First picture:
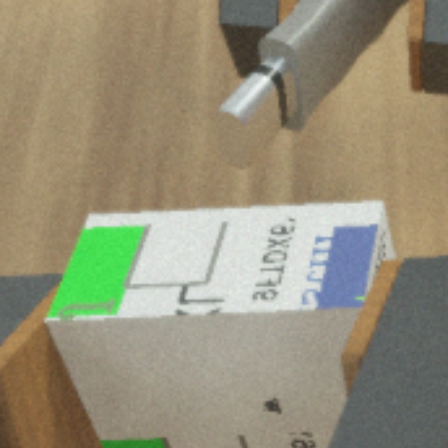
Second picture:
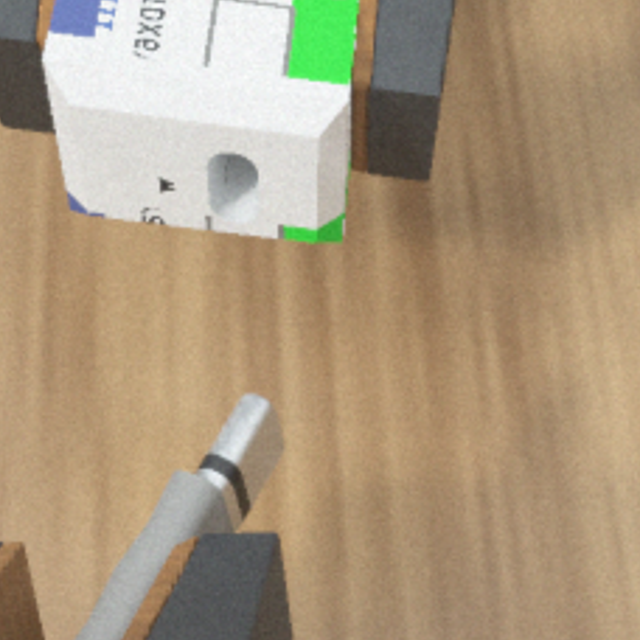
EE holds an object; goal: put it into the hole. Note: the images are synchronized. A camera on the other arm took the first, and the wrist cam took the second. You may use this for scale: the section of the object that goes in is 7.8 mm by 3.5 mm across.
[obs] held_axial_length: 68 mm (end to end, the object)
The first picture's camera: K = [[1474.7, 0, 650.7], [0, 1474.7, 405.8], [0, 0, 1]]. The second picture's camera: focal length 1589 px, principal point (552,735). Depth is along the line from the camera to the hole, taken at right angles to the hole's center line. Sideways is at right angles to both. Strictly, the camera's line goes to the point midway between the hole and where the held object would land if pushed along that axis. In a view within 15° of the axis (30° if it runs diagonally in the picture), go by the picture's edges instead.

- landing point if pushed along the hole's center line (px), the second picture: (290,203)
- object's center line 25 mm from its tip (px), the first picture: (343,16)
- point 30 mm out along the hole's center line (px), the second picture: (194,468)
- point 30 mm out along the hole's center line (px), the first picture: (287,98)
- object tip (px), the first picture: (232,140)
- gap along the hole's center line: 24.1 mm
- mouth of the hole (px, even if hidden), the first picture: (235,280)
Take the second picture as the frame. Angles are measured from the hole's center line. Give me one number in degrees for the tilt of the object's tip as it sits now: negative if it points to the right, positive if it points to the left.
-19.8°
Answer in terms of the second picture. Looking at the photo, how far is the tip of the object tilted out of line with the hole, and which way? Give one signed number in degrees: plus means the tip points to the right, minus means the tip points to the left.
19.8°
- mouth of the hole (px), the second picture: (233,188)
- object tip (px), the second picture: (263,423)
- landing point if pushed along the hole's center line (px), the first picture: (183,291)
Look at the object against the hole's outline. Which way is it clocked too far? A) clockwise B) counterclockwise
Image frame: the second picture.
B
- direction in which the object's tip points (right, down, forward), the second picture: [0.36, -0.83, 0.43]
